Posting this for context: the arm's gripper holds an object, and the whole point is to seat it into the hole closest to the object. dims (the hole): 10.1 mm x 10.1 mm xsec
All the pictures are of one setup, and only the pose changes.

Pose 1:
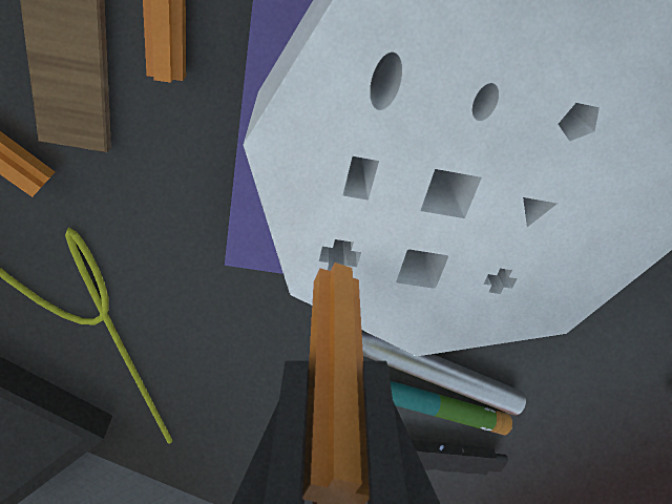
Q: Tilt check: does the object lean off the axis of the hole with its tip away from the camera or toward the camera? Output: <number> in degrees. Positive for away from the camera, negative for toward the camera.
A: 0
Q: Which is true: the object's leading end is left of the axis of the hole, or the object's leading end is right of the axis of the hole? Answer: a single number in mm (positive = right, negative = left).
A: -1.3
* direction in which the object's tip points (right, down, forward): [0.00, -0.58, 0.82]

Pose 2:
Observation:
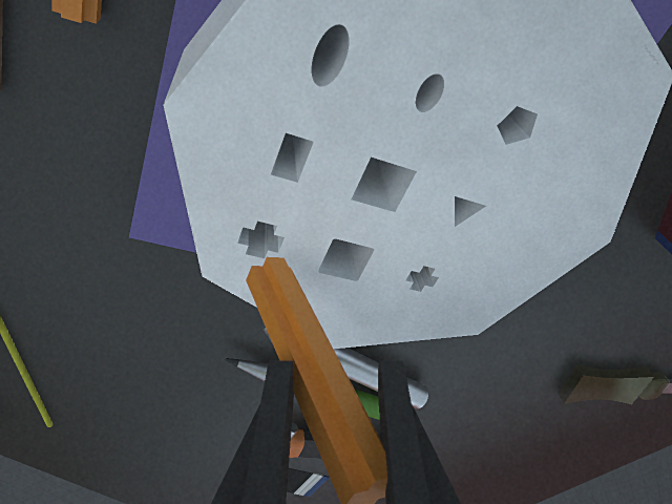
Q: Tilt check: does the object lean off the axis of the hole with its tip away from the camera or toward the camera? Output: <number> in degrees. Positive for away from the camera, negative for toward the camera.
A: -5
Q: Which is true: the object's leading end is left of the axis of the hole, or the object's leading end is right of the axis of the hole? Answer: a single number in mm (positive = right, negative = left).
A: 1.6
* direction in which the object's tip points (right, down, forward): [-0.40, -0.64, 0.65]

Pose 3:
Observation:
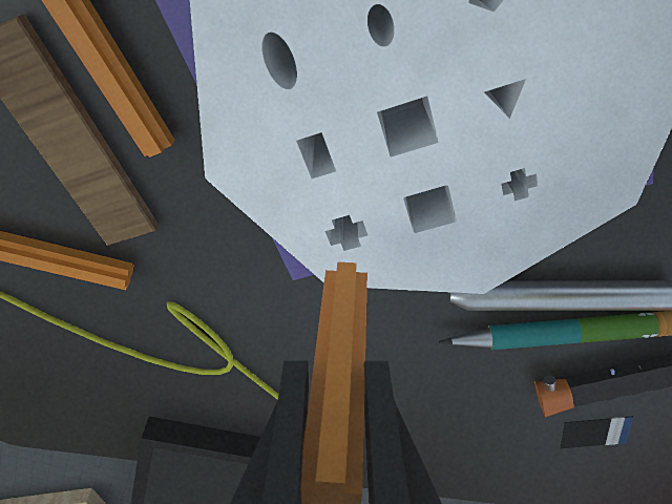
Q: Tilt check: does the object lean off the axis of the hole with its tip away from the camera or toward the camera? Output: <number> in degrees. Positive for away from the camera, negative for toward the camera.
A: -1
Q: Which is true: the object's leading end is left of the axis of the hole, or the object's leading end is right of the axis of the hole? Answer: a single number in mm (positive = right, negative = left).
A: -0.4
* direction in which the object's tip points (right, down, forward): [0.06, -0.60, 0.80]

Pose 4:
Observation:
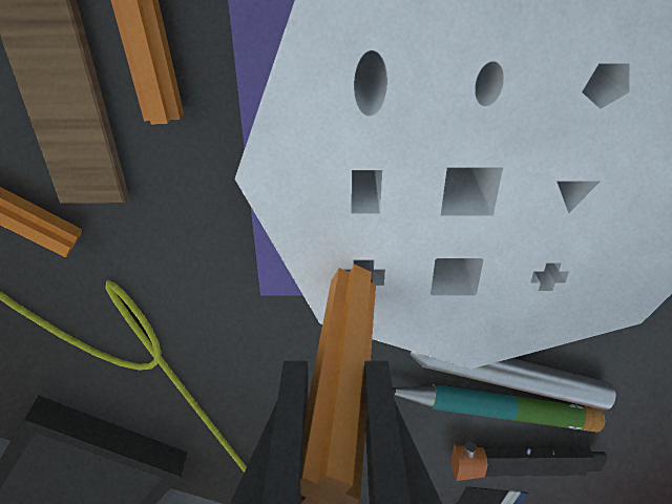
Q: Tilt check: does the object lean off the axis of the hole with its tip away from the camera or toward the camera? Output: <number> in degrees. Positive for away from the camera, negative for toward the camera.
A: 1
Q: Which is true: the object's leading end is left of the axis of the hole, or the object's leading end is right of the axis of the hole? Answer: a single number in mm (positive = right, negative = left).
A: -2.3
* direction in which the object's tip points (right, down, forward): [0.11, -0.56, 0.82]
